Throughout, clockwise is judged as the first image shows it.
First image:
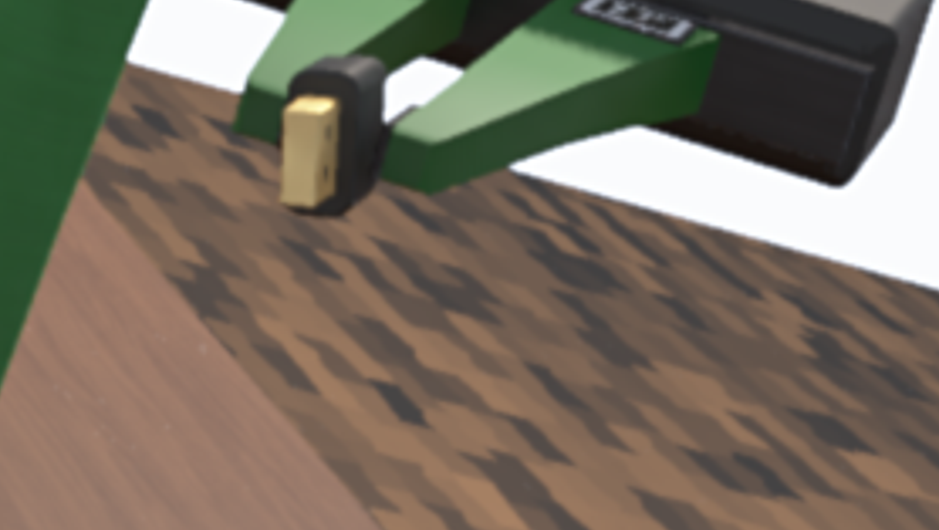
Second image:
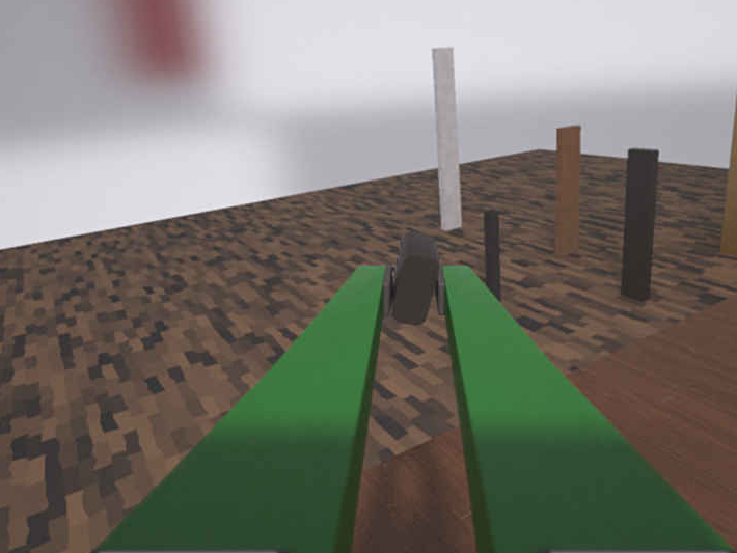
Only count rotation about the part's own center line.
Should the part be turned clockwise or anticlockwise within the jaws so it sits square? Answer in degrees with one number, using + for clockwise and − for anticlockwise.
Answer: 13
